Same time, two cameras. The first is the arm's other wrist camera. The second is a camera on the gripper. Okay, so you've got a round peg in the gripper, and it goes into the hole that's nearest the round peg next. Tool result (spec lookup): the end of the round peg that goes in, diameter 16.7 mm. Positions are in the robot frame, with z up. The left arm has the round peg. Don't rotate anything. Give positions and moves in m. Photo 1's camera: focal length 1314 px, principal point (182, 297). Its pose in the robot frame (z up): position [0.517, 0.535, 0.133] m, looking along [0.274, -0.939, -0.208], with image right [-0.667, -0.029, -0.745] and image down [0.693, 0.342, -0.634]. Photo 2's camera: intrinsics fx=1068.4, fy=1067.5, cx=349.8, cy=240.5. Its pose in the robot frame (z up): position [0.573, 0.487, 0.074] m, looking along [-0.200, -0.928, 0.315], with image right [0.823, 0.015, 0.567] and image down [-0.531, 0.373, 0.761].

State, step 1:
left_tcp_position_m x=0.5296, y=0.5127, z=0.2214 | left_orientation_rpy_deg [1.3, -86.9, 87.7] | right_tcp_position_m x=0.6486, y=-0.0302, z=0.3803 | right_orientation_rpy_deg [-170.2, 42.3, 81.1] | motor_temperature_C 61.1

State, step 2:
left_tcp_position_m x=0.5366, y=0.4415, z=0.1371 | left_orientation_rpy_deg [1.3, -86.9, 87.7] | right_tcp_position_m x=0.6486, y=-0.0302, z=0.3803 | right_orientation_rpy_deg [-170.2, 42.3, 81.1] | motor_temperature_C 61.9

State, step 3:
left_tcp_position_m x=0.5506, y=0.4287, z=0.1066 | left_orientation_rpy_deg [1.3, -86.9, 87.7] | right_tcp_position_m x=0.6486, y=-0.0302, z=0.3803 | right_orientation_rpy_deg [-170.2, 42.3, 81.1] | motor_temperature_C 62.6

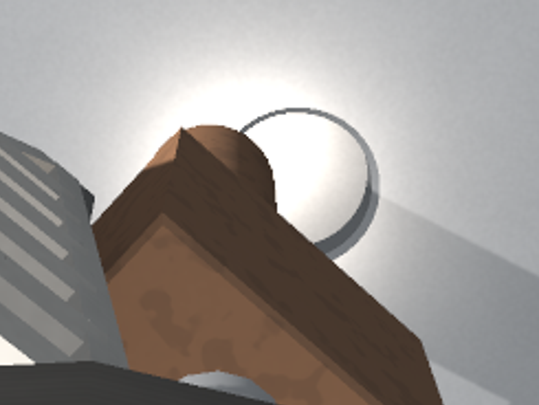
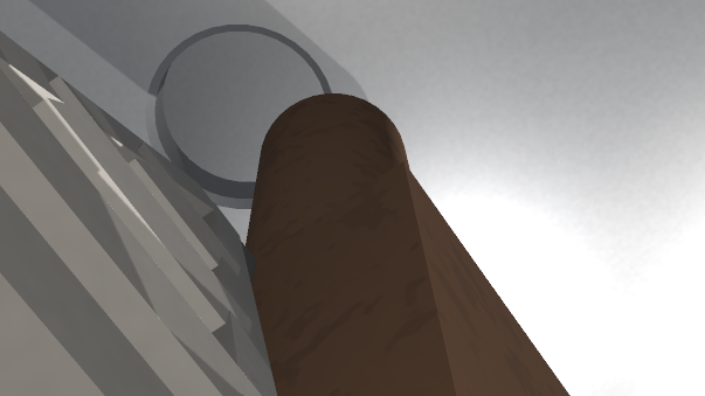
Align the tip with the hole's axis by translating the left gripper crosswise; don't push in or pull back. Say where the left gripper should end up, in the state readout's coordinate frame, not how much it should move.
x=0.5441, y=0.4287, z=0.0972
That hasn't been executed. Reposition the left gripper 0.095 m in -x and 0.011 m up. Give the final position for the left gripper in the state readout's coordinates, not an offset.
x=0.4556, y=0.4287, z=0.1176
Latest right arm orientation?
[-170.2, 42.3, 81.1]
